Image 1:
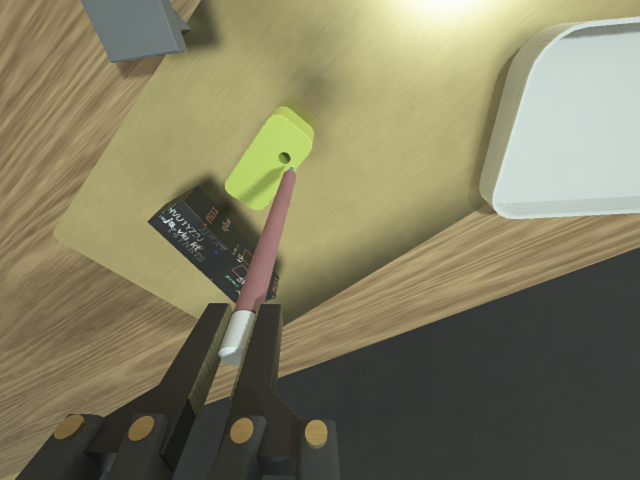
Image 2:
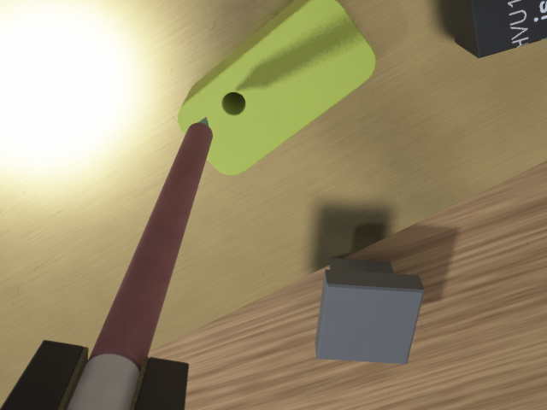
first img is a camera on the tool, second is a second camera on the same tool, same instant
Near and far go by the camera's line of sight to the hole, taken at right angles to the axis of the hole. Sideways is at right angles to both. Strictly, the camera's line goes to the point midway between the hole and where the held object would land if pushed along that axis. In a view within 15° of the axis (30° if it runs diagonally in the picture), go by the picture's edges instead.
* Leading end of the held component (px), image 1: [292, 165]
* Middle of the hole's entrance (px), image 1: [284, 158]
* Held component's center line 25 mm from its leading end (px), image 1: [288, 180]
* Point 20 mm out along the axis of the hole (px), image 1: [280, 168]
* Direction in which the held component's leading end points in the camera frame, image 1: [0.02, -0.57, 0.82]
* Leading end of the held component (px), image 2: [205, 118]
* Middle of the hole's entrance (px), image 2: [233, 103]
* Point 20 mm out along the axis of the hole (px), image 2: [230, 119]
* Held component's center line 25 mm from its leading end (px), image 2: [197, 141]
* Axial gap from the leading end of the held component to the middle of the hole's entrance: 19.7 mm
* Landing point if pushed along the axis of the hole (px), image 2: [211, 103]
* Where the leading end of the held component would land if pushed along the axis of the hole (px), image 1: [295, 156]
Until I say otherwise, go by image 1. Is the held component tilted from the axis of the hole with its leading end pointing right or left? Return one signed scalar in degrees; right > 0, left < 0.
0.0
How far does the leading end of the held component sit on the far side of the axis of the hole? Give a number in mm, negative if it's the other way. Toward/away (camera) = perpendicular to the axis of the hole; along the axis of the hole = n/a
-5.1
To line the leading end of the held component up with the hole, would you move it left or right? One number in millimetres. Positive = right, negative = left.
-7.8
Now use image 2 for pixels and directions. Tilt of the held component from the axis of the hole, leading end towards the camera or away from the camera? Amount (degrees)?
0.0°
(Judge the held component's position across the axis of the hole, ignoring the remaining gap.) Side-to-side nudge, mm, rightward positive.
8.9 mm
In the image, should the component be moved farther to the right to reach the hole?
Yes
